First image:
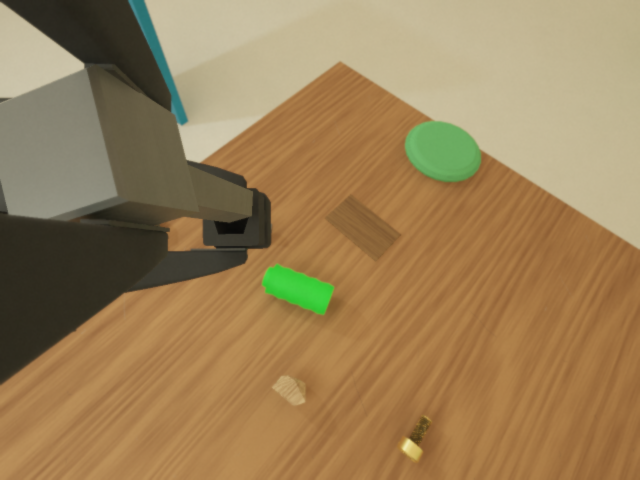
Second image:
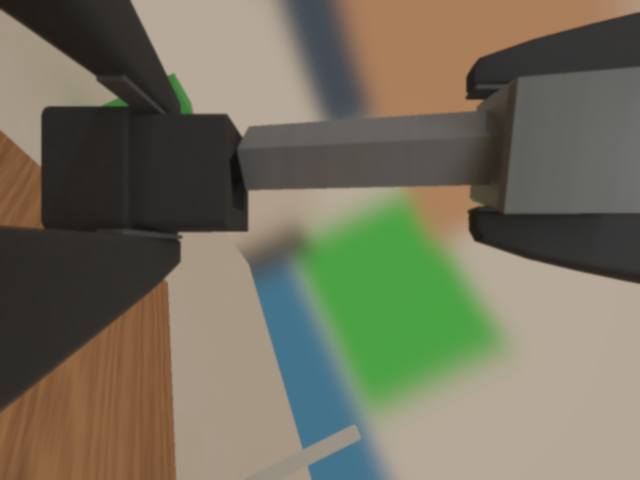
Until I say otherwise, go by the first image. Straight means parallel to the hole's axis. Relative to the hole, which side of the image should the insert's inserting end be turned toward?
Left
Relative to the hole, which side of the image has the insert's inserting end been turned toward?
Right
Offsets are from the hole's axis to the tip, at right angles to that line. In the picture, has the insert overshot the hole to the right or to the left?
It has overshot to the right.
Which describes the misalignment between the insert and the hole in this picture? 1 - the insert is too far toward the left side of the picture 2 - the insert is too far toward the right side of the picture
2
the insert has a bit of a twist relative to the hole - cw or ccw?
ccw
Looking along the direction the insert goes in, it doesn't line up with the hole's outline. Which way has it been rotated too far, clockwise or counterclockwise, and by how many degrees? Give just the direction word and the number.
counterclockwise 14
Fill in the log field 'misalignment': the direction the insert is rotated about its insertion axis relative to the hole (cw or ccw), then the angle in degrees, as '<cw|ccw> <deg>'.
ccw 14
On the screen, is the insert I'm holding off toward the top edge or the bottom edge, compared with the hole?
top
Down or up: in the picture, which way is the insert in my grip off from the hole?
up
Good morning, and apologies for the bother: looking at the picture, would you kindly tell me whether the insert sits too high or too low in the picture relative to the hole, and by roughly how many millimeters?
Too high, by 5 mm
